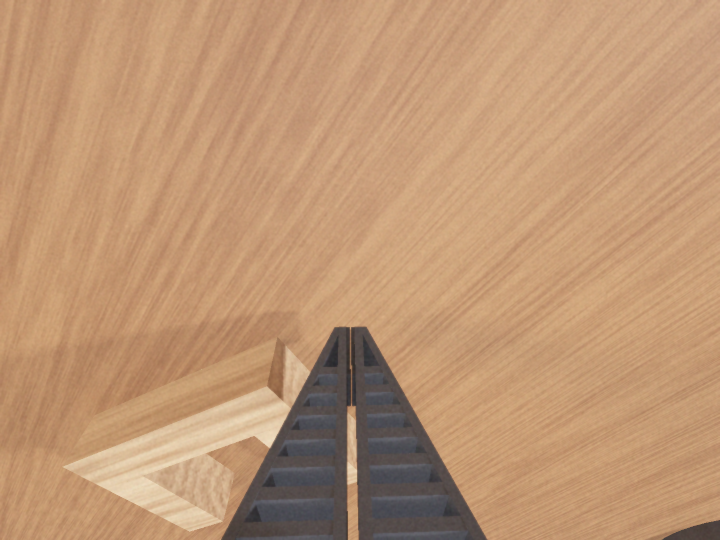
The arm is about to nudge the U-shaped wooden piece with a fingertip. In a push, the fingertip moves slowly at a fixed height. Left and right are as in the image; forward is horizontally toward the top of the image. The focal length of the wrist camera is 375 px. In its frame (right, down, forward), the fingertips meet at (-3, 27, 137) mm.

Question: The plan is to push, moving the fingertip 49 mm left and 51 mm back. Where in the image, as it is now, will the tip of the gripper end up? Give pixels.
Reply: (240, 427)

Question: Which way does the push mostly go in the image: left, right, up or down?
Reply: left

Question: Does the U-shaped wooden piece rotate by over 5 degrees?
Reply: No.

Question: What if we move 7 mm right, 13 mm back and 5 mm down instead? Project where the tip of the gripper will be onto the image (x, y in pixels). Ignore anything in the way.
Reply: (369, 355)

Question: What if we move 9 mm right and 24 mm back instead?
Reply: (372, 384)
